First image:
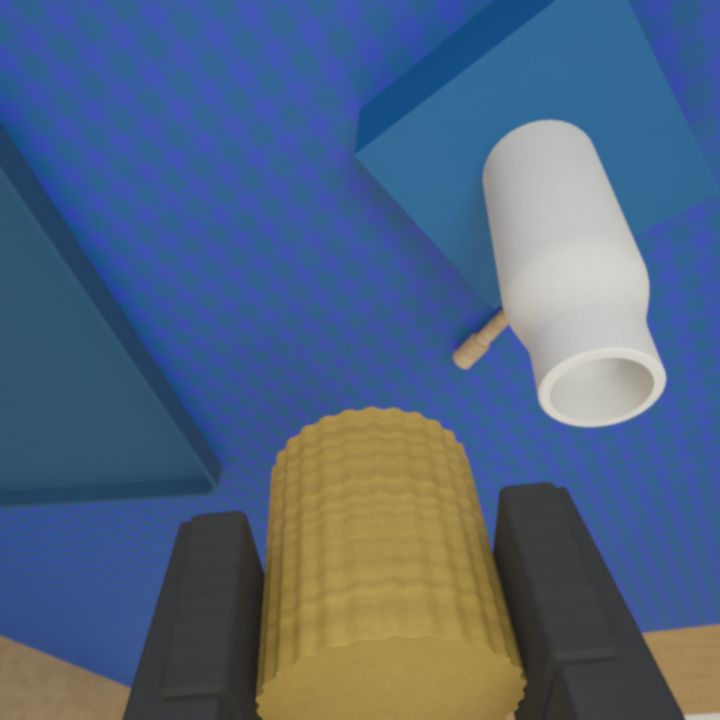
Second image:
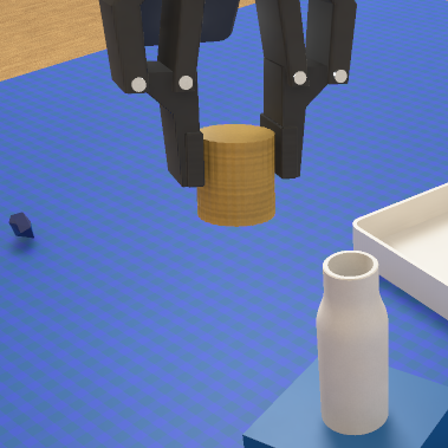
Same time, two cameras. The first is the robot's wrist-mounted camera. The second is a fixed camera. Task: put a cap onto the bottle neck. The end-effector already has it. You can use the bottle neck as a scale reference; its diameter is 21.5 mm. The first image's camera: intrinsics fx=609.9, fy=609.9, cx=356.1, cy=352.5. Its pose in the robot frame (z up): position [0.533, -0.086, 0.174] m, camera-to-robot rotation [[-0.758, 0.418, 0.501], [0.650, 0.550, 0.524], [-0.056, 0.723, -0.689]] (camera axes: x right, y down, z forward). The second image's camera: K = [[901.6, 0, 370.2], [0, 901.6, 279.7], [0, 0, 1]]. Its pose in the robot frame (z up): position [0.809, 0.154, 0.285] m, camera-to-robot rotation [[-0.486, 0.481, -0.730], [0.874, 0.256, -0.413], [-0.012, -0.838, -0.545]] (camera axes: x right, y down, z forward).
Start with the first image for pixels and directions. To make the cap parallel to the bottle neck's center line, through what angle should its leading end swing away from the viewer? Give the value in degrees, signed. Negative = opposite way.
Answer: -7

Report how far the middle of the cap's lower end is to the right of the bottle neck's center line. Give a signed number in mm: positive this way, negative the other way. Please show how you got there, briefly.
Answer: Leading end at (370, 479), bottle neck at (601, 391)
Gap along the axis ≈ 25.7 mm
Pushed straight on, it lands at (376, 348)
Its miss has a component of 216.9 px to the left
Scale that way ≈ 5.87 px/mm
Offset = 216.9 / 5.87 = 37.0 mm
Answer: -37.0

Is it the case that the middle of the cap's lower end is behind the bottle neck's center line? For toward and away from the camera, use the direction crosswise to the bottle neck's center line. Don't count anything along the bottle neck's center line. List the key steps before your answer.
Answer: The first image: leading end at (370, 479), bottle neck at (601, 391)
The second image: leading end at (236, 213), bottle neck at (350, 264)
Let g be the gap along the axis, d the offset away from the first image's camera, and s the offset to the right in the first image
s ≈ -36.9 mm
In the first image it looks 4.8 mm out along the axis: 0.79 g + 0.6 d + 0.12 s = 4.8
In the second image it looks 19.5 mm out along the axis: 0.85 g - 0.45 d + 0.28 s = 19.5
Solving: g = 25.5 mm, d = -18.2 mm
Answer: No

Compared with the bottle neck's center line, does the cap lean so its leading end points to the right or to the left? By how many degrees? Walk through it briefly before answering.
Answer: Leading end at (370, 479)
20 mm back along its center line: (383, 613)
If it were straight, that would be at (363, 625)
The difference has a component of 23.7 px to the right
At about 8.33 px/mm, that's 23.7 / 8.33 = 2.8 mm
Its tail end leans asin(2.8 / 20) = 8° that way, so its leading end points to the left
Answer: Left, 8 deg

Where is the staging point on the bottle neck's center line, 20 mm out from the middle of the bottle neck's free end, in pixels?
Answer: (629, 490)

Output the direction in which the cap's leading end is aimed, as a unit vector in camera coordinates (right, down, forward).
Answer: [-0.05, -0.61, 0.79]

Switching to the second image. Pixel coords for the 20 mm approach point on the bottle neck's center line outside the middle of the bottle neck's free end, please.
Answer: (349, 218)

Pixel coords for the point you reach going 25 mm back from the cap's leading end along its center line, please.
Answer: (235, 146)

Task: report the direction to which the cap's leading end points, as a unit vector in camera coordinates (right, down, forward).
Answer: [-0.04, 0.92, 0.39]

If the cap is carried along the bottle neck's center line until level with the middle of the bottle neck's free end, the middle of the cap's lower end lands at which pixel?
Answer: (242, 273)
